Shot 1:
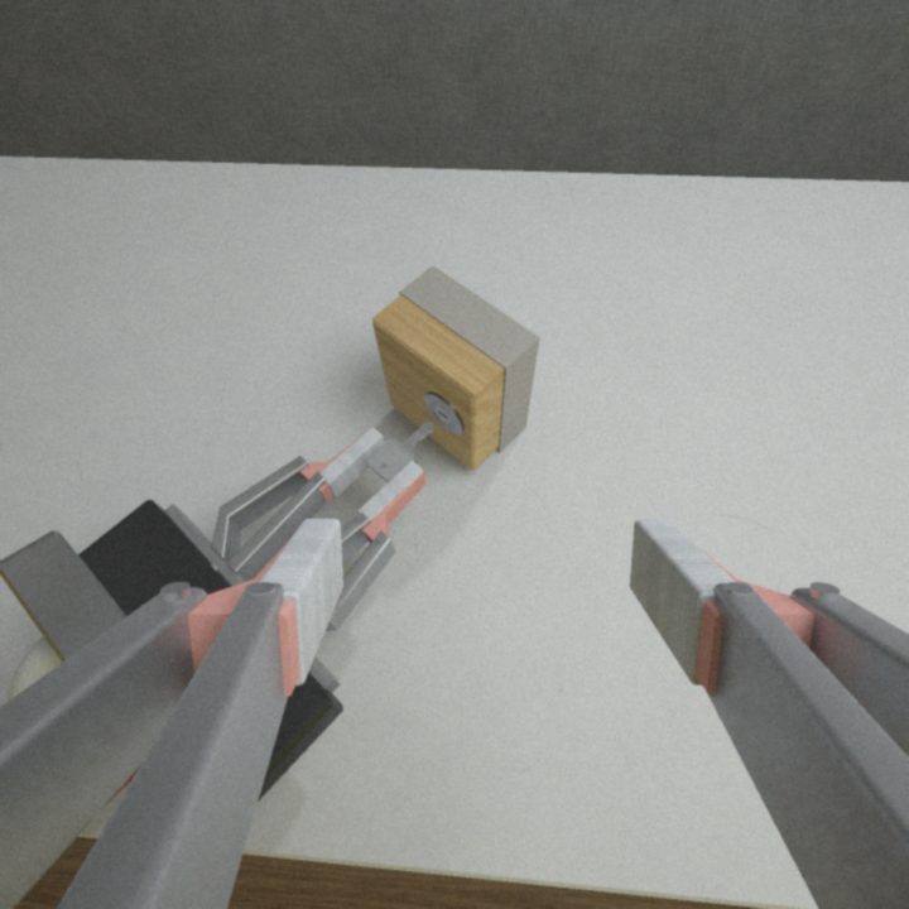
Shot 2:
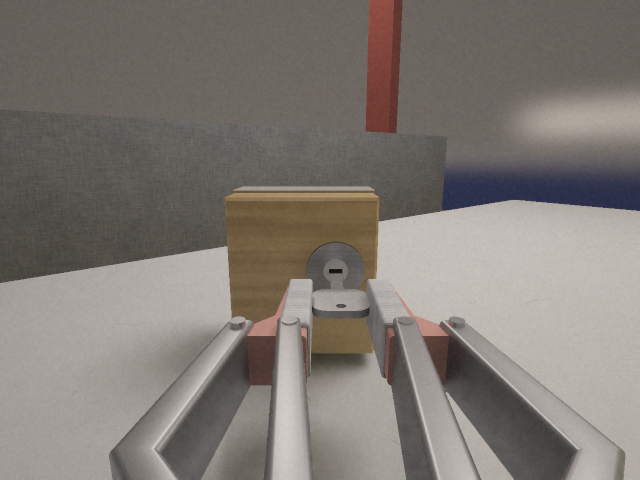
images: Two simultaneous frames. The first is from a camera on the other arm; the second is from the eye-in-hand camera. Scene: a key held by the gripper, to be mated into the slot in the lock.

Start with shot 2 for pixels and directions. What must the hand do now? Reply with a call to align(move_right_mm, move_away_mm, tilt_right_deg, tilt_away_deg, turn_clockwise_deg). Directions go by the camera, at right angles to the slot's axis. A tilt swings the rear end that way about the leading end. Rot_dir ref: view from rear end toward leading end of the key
align(0.0, 0.0, 0, 0, 0)
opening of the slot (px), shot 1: [442, 414]
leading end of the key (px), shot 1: [432, 423]
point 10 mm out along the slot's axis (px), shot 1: [430, 425]
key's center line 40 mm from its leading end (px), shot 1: [382, 470]
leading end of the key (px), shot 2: [336, 276]
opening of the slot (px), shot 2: [335, 271]
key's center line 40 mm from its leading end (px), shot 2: [341, 311]
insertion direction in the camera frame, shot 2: [0.00, -0.23, 0.97]
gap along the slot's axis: 8 mm
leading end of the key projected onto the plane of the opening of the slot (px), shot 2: [335, 271]
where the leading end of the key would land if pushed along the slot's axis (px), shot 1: [442, 414]
